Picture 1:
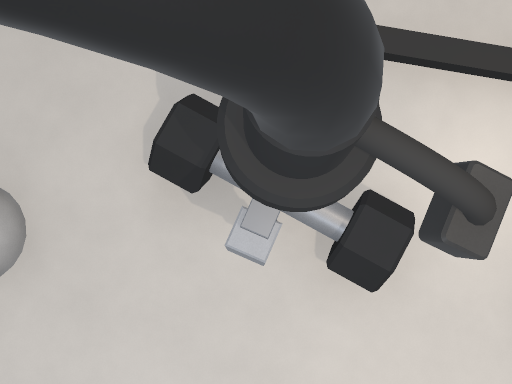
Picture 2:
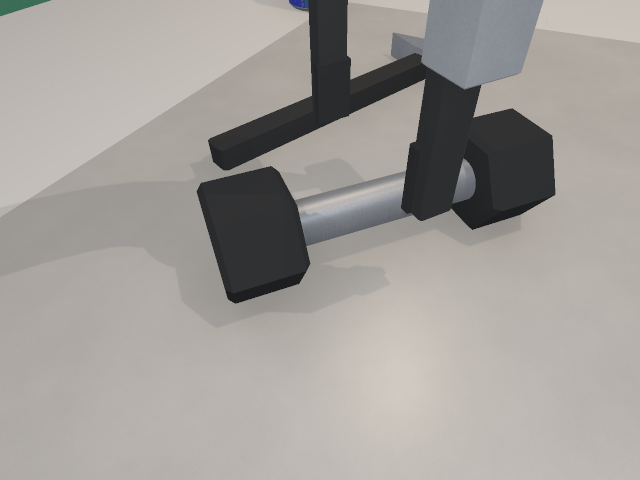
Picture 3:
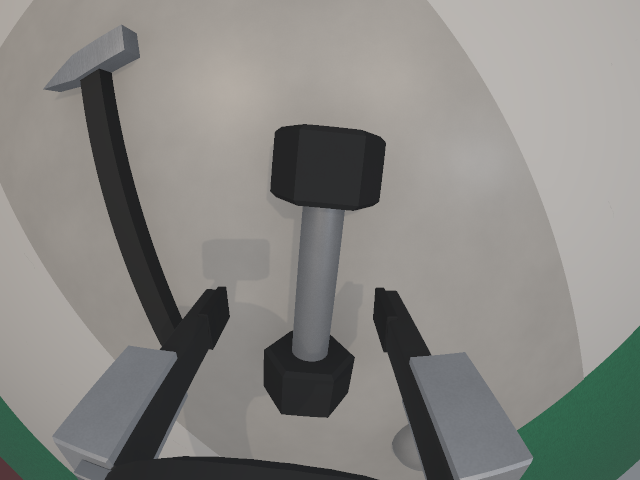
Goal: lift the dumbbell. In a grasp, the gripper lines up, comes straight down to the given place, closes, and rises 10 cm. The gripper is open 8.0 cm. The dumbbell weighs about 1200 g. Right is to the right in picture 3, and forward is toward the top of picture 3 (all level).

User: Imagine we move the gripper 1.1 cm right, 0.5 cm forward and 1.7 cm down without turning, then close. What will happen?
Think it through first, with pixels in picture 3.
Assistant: Open fingertips: (252, 282) and (387, 282)
Their height above the table: 3.3 cm
Way in: clear.
The fingers overlap it by 0.5 cm from their tips.
They meet a corner or a slope.
That's too steep for friction to hold.
Answer: It slips out of the fingers as they lift.

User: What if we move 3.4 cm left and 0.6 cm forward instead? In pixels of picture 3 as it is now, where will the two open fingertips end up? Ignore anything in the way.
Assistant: (172, 289) and (311, 293)

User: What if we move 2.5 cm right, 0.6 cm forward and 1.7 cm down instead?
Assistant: (276, 281) and (411, 280)

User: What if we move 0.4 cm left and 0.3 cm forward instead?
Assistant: (221, 296) and (367, 298)

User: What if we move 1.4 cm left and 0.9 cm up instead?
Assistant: (198, 308) and (349, 312)

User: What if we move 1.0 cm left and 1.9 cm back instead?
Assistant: (215, 330) and (353, 333)

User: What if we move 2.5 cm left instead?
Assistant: (187, 300) and (328, 304)
